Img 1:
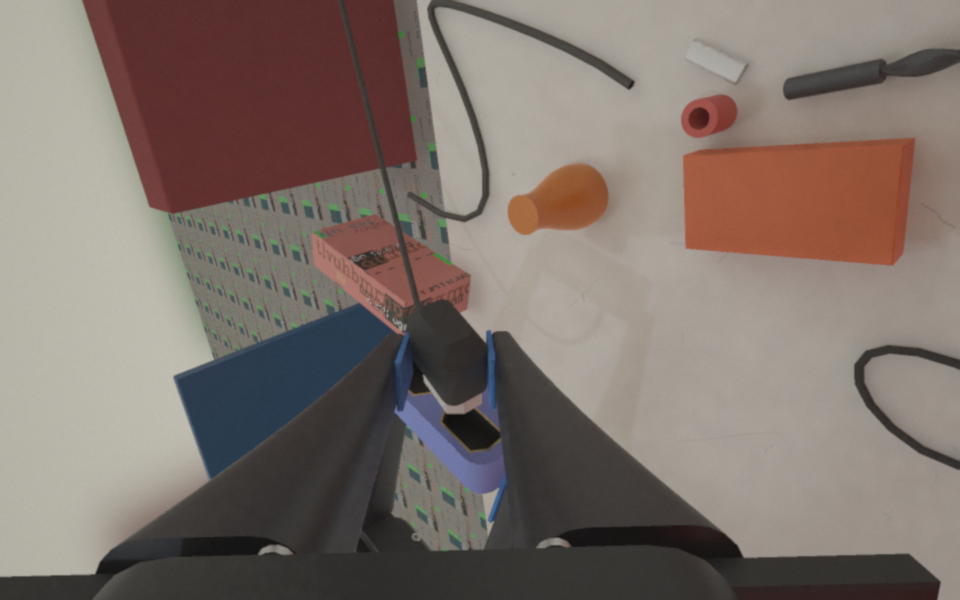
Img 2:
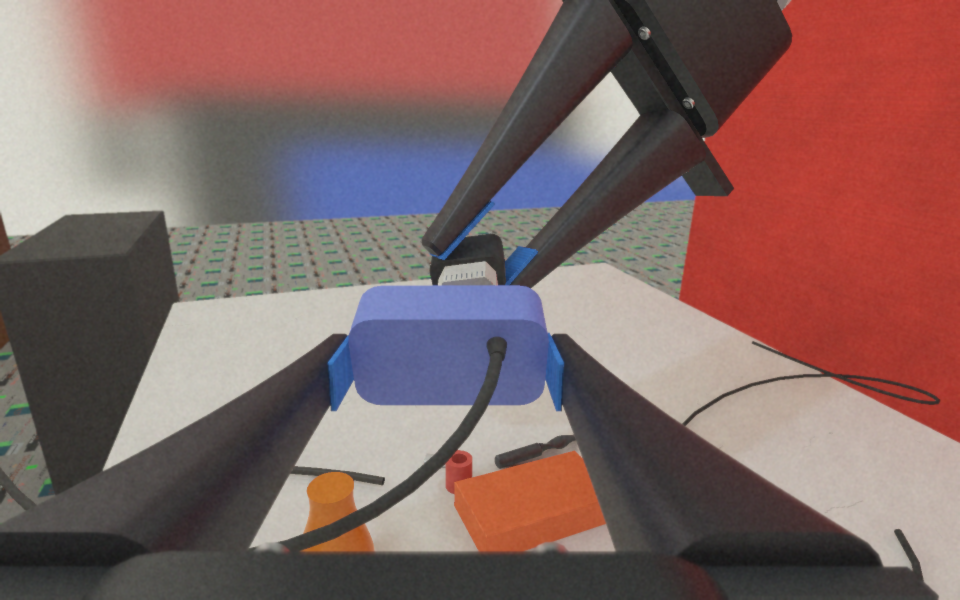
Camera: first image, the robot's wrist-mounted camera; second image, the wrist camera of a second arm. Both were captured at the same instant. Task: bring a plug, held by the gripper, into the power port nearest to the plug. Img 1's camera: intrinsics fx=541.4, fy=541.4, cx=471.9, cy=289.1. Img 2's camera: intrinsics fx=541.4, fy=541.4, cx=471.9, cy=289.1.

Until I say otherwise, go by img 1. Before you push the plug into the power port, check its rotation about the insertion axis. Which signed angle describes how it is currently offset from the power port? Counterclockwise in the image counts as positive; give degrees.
-9°
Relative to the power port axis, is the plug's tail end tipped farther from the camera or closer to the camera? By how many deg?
1° closer
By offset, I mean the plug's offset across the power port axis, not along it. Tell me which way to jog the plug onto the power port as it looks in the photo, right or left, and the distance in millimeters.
Right, 5.6 millimeters
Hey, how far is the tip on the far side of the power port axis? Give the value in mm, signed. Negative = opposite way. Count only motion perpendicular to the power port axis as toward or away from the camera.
8.0
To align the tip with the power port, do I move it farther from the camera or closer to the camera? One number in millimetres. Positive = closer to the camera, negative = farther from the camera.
8.0
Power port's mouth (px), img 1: [469, 425]
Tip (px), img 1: [450, 389]
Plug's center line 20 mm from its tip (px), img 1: [447, 353]
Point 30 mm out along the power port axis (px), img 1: [465, 372]
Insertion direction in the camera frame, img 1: [0.03, 0.73, 0.68]
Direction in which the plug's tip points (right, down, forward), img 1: [0.01, 0.72, 0.69]
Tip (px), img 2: [466, 293]
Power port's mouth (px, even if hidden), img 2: [494, 309]
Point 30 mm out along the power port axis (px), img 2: [491, 266]
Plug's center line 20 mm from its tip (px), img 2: [468, 266]
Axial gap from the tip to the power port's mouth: 11.0 mm
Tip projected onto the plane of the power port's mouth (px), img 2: [466, 309]
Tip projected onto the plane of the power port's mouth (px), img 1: [452, 408]
